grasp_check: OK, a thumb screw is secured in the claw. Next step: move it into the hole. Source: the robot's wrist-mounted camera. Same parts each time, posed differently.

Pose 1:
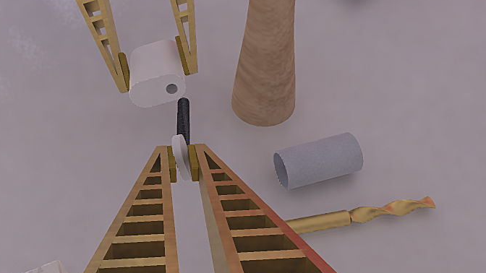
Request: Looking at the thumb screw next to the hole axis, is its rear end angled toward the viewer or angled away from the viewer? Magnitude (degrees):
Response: 2° away
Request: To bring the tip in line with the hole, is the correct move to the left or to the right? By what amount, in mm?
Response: 4.3 mm left

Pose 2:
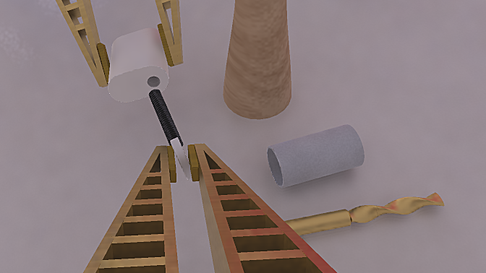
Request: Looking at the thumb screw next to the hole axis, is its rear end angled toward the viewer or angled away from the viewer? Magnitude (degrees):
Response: 13° away
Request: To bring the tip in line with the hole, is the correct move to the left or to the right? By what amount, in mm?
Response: 0.1 mm left

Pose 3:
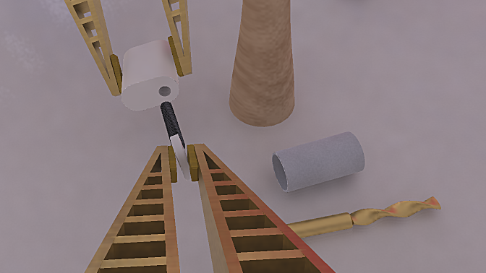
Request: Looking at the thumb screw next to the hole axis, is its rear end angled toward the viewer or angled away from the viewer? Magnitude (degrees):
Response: 1° toward
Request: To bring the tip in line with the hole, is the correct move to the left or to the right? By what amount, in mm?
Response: 0.0 mm

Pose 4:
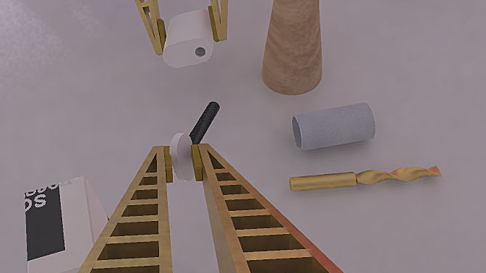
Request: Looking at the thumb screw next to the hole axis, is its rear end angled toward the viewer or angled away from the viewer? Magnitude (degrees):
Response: 0°
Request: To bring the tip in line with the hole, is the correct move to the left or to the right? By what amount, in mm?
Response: 7.8 mm left

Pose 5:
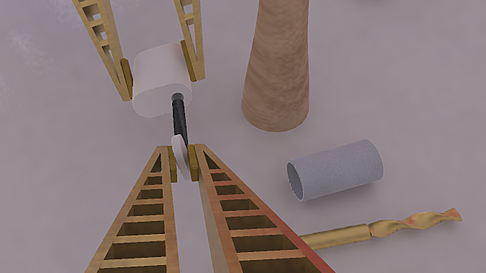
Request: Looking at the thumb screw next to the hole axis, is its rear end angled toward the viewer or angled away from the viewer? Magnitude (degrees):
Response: 0°
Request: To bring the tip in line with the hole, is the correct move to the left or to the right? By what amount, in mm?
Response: 0.0 mm

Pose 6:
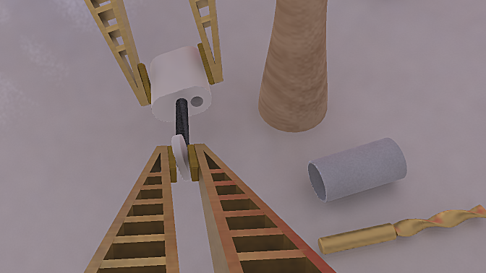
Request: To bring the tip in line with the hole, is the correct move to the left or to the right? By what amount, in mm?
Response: 6.3 mm right

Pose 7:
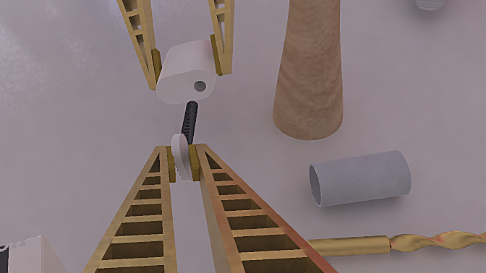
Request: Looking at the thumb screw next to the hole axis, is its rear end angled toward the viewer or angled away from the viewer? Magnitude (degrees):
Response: 4° away
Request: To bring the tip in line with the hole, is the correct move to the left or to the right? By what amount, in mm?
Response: 1.8 mm right

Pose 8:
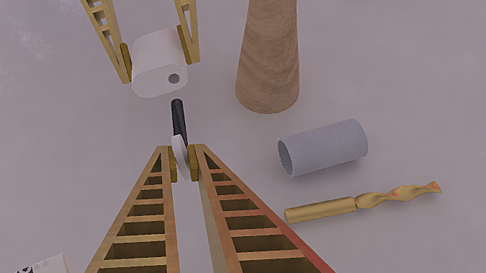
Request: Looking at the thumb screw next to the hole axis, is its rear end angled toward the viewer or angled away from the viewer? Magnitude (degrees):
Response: 0°
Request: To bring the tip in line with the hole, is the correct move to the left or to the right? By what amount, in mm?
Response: 0.0 mm
